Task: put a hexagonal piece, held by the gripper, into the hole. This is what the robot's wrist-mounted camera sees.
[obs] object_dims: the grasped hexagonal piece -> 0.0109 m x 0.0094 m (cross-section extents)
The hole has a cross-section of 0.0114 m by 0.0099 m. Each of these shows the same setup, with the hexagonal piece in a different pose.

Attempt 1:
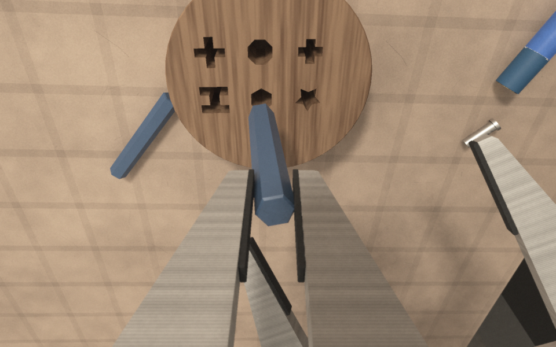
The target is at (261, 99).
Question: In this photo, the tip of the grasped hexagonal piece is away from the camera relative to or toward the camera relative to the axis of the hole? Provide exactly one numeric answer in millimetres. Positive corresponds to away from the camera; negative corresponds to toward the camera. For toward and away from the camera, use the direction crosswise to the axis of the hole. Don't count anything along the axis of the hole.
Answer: -3.6
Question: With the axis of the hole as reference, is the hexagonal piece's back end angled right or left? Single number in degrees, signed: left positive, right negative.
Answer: -3

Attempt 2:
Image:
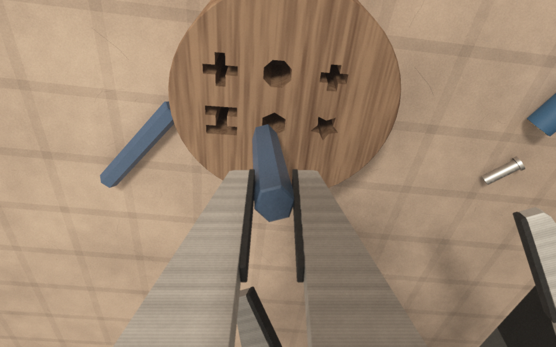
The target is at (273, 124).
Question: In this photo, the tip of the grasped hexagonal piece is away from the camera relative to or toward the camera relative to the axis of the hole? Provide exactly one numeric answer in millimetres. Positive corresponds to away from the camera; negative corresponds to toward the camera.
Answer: +3.9
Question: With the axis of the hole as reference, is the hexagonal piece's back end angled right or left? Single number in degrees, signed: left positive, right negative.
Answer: -4

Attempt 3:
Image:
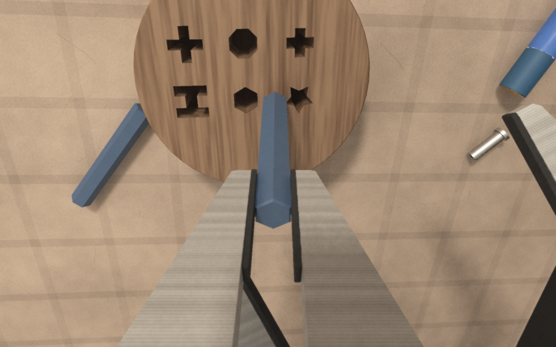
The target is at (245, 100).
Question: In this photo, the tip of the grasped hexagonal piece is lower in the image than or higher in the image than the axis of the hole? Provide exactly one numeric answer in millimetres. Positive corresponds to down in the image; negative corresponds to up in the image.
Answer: +0.3
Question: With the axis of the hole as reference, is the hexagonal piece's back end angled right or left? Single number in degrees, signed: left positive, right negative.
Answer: +5

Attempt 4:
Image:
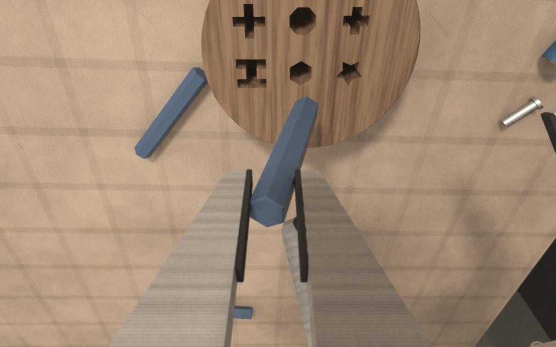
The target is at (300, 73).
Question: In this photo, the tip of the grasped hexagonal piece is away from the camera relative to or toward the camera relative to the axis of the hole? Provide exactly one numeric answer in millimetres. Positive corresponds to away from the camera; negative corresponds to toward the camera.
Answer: +5.7
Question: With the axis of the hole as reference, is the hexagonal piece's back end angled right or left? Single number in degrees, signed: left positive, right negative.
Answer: +14

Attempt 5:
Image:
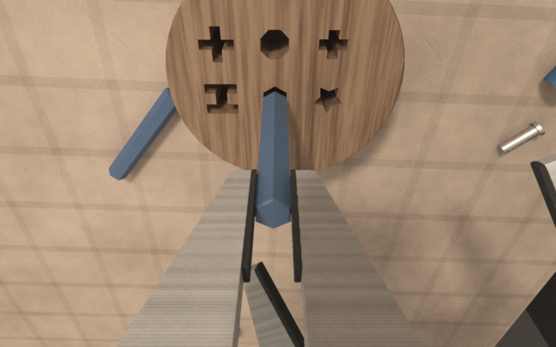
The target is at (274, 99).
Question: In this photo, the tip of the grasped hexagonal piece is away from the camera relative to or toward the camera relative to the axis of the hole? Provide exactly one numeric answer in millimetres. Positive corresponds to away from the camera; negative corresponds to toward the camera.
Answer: 0.0
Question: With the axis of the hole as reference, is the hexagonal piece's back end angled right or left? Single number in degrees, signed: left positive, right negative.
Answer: 0

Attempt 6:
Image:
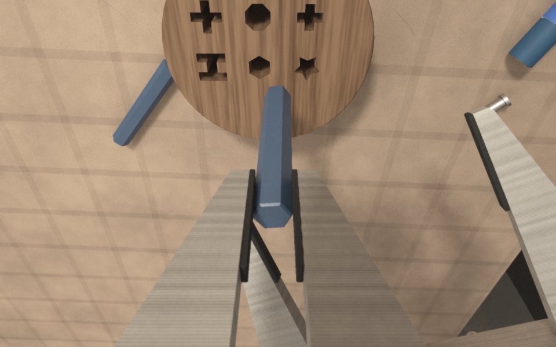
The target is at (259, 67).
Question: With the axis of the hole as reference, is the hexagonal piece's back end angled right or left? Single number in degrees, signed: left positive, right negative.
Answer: 0

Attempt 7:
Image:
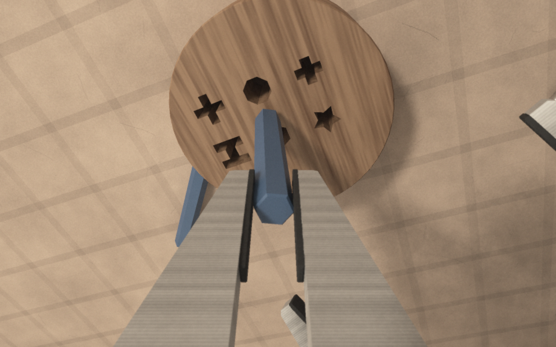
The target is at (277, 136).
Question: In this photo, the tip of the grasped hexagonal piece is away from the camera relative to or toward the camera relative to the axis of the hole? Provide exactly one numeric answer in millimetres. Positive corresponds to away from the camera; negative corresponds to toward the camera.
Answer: -8.7
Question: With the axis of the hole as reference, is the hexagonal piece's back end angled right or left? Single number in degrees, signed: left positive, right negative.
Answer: -5
